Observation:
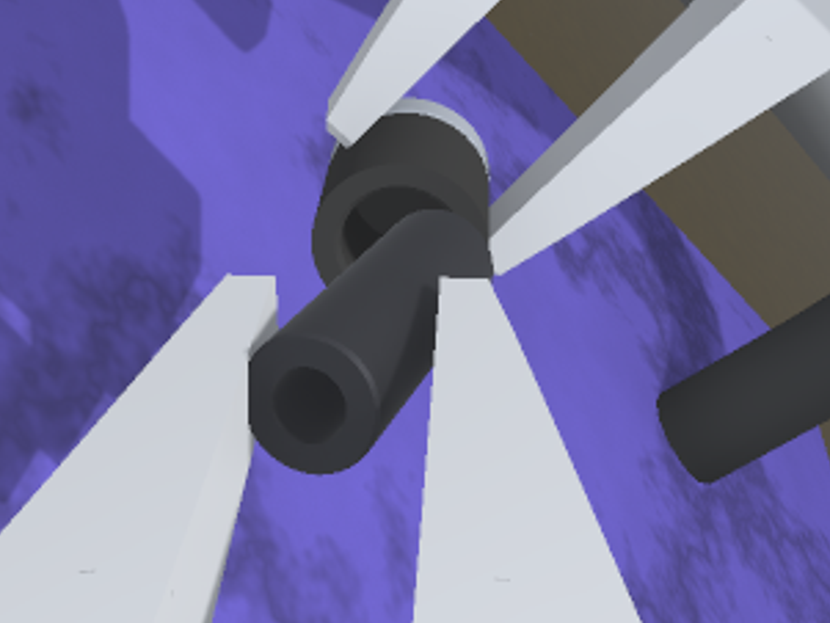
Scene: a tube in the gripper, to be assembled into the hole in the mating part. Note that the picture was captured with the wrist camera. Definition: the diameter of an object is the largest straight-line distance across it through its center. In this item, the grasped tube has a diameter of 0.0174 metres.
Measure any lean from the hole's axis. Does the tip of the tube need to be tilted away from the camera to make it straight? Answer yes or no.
no

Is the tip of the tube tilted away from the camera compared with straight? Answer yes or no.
yes

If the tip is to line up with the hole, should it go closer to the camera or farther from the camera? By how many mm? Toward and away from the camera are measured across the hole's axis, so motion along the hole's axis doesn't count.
4 mm farther

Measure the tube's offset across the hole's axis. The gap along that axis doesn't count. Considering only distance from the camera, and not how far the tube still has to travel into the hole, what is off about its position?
It is too close to the camera

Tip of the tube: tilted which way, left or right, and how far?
15.3° to the right

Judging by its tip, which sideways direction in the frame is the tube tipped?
Right

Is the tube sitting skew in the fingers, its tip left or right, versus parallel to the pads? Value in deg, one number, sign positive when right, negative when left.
+14.4

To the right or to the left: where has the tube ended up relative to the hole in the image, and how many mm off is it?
To the right, 6 mm

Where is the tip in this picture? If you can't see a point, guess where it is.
[437, 265]

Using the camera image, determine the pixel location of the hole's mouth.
[399, 245]

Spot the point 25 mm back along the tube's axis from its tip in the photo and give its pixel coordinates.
[384, 322]

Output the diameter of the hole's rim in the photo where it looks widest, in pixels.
119

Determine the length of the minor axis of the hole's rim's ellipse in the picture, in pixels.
106

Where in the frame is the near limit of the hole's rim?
[405, 191]

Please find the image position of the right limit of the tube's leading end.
[492, 276]

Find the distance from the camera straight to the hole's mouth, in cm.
22.9 cm

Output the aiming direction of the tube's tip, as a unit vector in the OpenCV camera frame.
[0.28, -0.15, 0.95]

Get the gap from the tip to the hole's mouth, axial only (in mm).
13

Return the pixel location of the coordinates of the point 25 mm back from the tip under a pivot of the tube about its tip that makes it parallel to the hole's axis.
[430, 354]

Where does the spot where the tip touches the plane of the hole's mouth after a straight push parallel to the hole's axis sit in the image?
[440, 224]

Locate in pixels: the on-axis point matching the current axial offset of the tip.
[394, 286]

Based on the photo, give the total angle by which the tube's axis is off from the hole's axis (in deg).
17.2
